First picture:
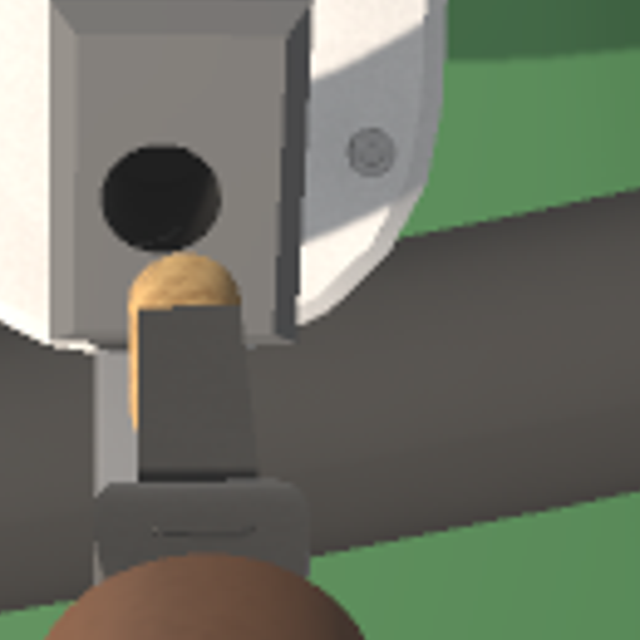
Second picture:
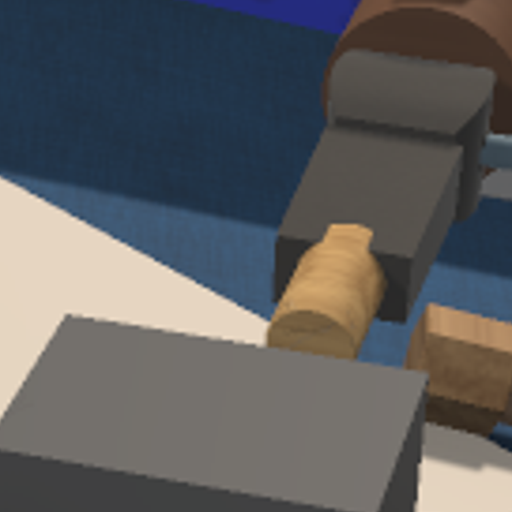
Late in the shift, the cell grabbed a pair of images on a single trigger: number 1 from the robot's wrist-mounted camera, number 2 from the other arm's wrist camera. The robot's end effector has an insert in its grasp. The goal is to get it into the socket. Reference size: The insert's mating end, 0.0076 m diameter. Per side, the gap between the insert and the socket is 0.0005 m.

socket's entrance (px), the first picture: (161, 199)
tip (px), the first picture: (184, 300)
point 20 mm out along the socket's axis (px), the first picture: (166, 338)
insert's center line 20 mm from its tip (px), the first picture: (192, 455)
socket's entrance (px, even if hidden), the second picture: (257, 421)
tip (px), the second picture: (309, 348)
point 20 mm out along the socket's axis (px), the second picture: (319, 290)
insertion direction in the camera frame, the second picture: [-0.29, 0.58, -0.76]
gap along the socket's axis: 13.2 mm
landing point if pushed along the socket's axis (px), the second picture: (268, 438)
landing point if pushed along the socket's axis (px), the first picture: (180, 210)

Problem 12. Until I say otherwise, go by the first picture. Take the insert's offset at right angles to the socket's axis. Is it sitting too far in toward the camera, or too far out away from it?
Too far out away from it

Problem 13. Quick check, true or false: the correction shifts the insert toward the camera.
True

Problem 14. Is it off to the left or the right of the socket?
right

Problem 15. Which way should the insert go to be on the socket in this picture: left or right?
left
